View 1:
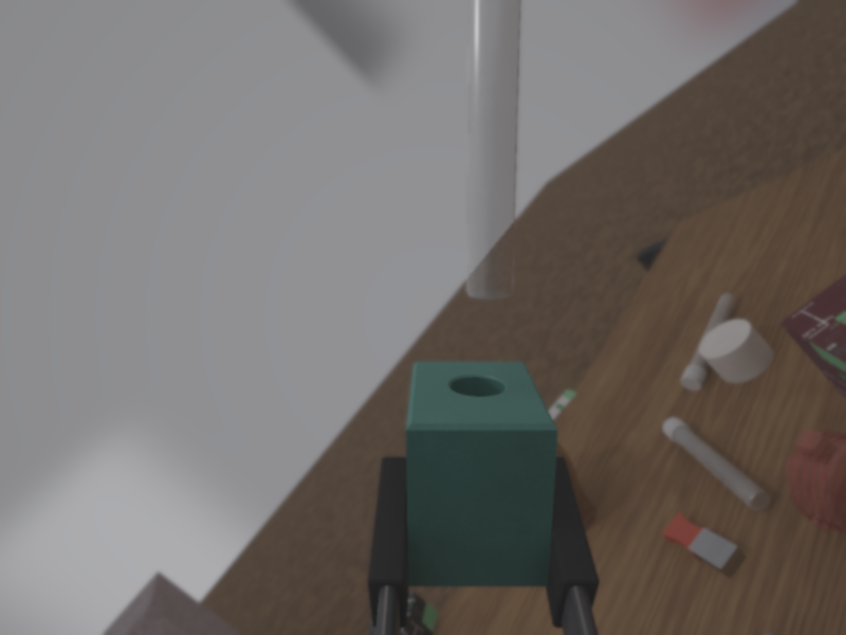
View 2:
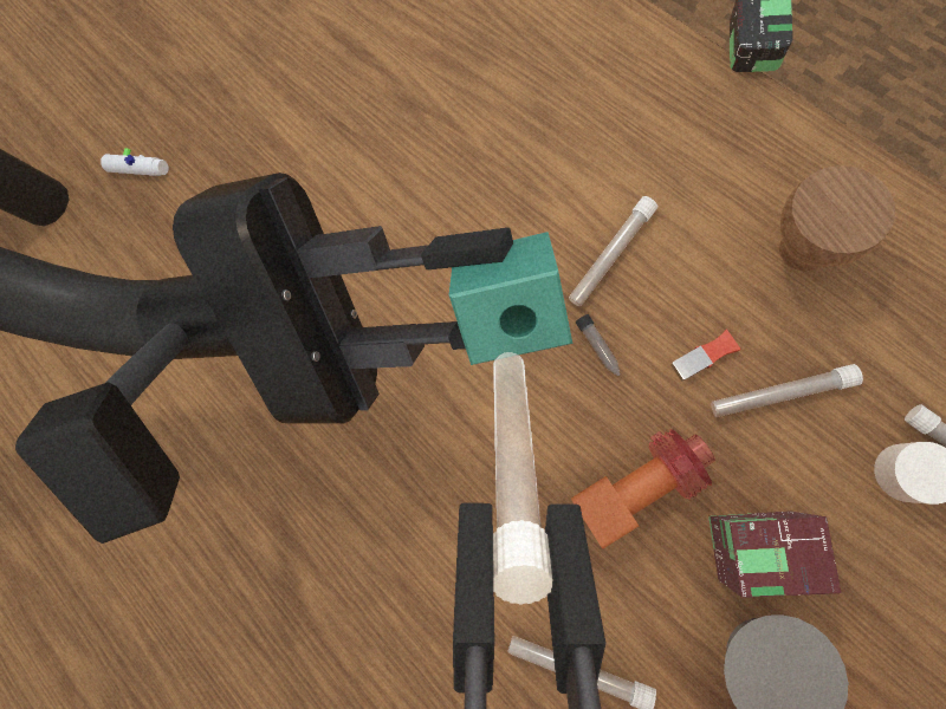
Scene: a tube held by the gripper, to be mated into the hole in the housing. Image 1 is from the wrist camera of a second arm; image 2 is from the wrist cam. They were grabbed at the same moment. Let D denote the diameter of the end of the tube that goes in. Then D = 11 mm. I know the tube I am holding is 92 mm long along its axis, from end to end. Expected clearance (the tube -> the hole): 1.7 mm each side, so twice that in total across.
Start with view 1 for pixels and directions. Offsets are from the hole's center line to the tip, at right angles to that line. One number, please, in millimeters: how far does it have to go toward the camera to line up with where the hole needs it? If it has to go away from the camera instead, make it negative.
-5.0 mm
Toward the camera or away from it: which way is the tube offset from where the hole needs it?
Toward
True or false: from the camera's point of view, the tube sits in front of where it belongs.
True
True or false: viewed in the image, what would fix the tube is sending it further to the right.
False
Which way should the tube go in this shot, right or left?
It should go left.
